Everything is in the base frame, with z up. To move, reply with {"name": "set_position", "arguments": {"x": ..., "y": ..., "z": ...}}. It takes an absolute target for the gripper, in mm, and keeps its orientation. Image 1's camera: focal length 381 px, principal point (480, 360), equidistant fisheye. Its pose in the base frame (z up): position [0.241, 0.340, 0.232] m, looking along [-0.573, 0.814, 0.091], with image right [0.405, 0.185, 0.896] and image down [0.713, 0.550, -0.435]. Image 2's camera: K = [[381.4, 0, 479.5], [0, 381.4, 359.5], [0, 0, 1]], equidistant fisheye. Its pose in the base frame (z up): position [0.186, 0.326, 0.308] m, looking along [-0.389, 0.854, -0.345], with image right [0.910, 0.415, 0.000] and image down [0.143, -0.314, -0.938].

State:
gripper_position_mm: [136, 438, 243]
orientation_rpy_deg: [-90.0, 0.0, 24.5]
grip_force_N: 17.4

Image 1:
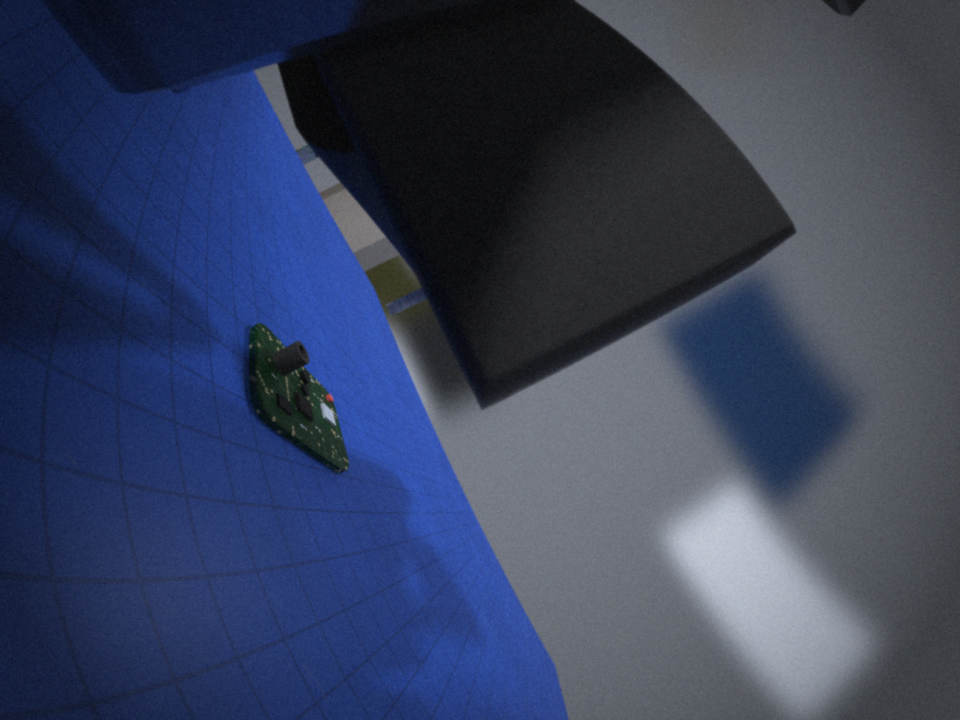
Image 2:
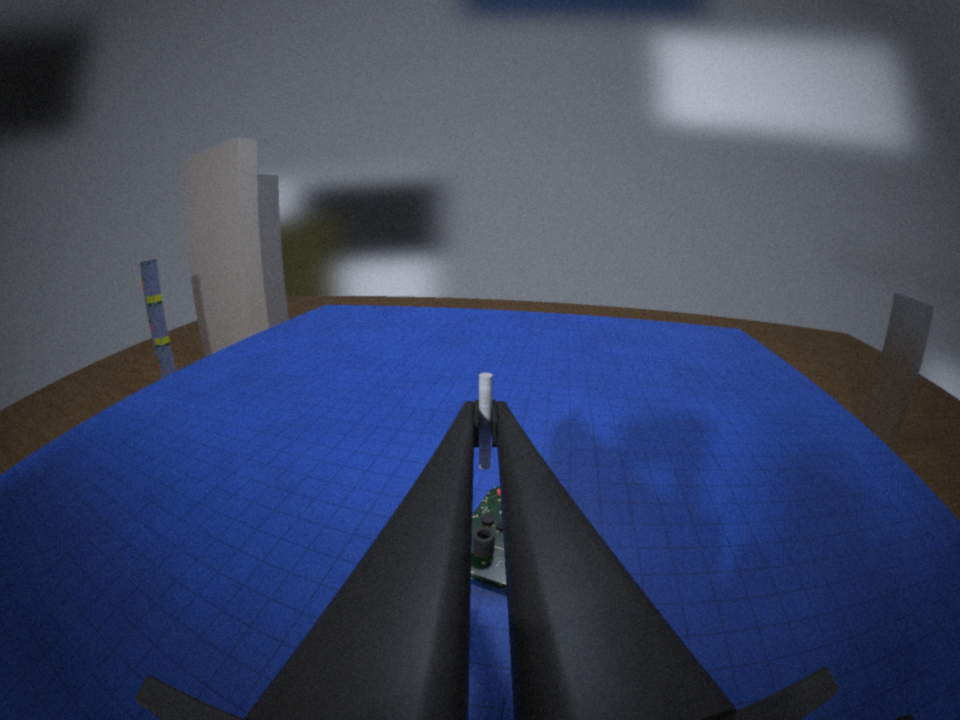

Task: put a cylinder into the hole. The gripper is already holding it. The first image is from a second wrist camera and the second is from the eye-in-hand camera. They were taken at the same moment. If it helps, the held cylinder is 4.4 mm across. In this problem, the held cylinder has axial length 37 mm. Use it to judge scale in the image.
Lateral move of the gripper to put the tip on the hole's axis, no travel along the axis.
{"name": "set_position", "arguments": {"x": 137, "y": 436, "z": 243}}
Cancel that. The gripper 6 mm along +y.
{"name": "set_position", "arguments": {"x": 136, "y": 444, "z": 243}}
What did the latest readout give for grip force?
17.4 N
